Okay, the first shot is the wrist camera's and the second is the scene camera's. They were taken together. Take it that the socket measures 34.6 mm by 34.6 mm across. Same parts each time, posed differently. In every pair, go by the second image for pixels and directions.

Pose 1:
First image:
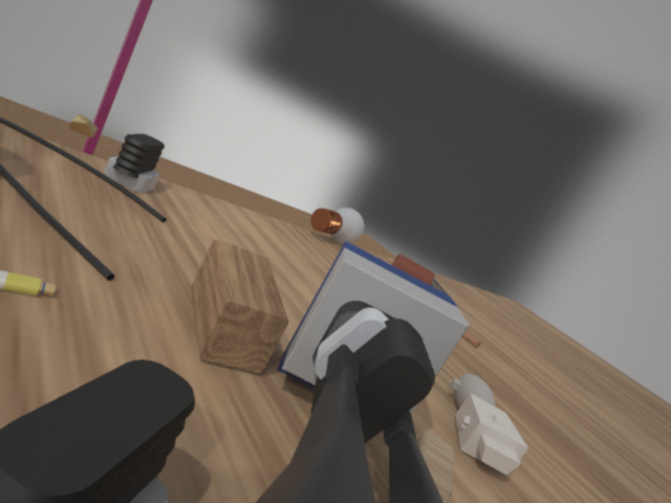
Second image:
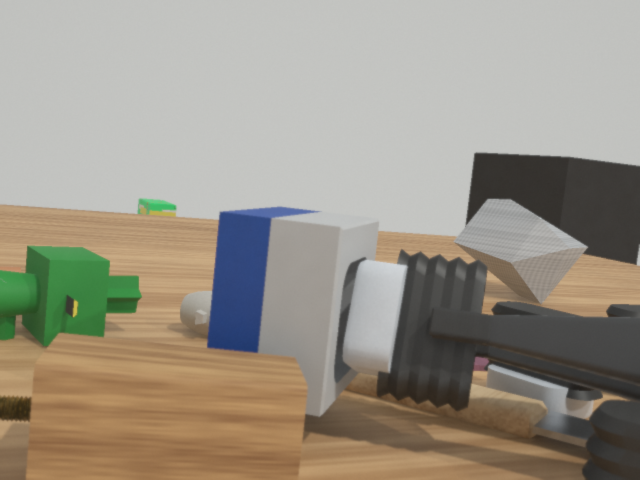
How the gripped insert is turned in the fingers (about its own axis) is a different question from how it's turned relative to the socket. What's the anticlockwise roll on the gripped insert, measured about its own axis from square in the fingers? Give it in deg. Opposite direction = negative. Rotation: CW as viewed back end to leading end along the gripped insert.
0
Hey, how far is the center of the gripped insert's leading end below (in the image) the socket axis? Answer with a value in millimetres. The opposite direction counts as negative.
0
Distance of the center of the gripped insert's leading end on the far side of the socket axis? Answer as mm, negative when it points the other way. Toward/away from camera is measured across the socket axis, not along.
1
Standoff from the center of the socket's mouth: 2 mm

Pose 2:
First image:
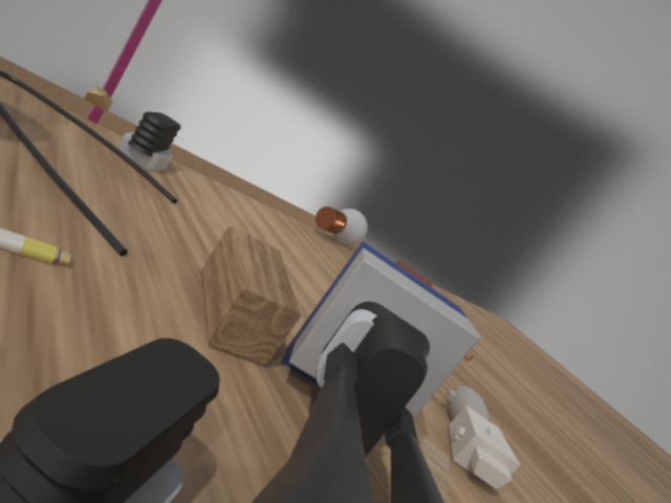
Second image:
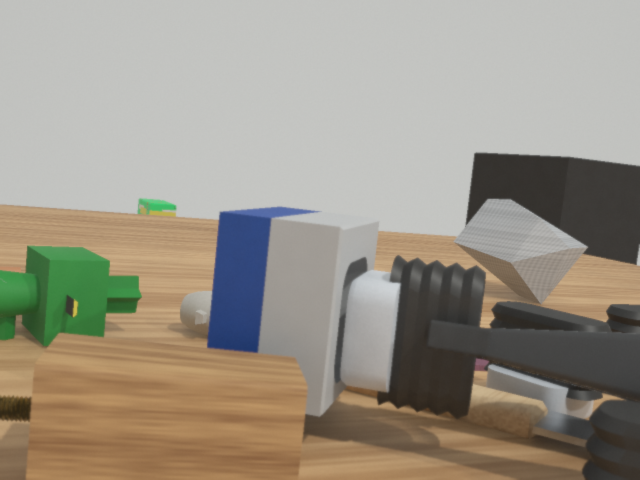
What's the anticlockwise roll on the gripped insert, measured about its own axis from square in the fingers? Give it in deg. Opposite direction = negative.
15
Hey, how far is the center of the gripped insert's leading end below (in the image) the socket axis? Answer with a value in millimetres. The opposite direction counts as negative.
2
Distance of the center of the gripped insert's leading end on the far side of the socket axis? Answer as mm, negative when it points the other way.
-2
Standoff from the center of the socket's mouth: 2 mm

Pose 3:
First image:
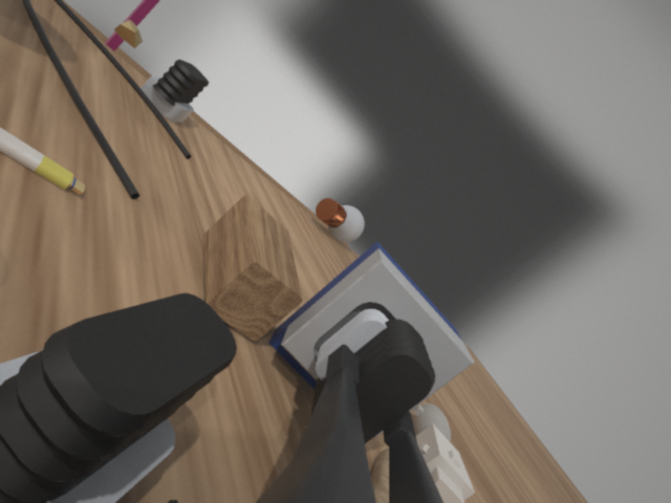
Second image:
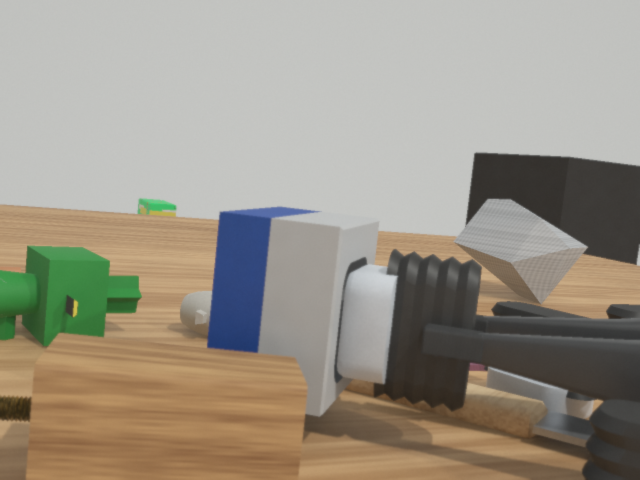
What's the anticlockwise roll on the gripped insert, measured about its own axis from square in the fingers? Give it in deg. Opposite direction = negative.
0
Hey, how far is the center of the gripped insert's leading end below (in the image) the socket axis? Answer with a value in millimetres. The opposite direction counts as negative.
0
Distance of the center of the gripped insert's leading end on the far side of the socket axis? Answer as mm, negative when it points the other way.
0
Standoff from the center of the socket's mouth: 0 mm
